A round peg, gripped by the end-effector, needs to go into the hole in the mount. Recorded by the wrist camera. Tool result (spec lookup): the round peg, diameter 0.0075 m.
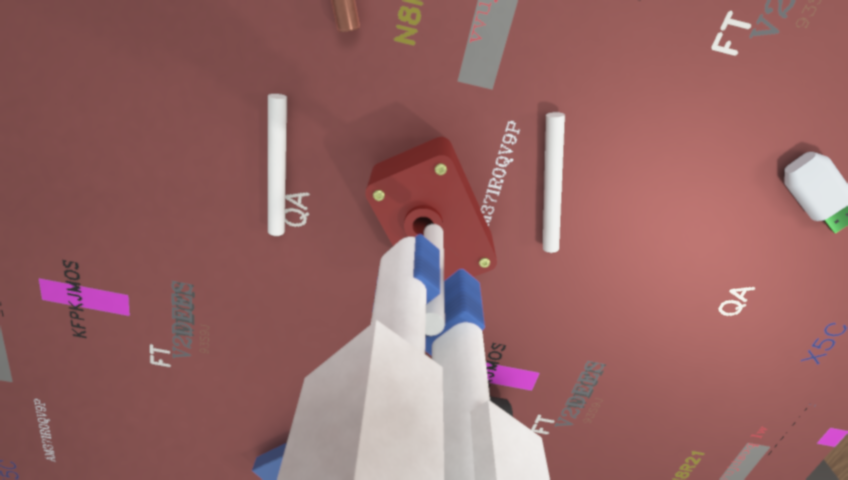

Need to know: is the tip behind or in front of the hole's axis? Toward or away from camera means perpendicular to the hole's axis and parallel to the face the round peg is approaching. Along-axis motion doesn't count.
in front
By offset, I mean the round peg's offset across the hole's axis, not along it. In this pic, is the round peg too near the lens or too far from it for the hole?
Too near
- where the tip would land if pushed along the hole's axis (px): [433, 219]
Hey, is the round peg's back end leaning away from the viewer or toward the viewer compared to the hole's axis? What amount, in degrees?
toward, 4.8°
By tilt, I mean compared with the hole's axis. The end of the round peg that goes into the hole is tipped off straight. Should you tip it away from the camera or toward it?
toward
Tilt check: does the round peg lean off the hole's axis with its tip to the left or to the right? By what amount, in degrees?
right, 0.4°
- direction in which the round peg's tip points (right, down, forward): [0.03, -0.41, 0.91]
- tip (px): [433, 233]
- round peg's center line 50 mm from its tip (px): [431, 297]
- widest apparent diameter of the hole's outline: 22 px
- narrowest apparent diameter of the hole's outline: 20 px
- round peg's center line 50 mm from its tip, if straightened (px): [432, 308]
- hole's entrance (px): [423, 226]
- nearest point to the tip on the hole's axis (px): [422, 240]
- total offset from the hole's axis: 5 mm
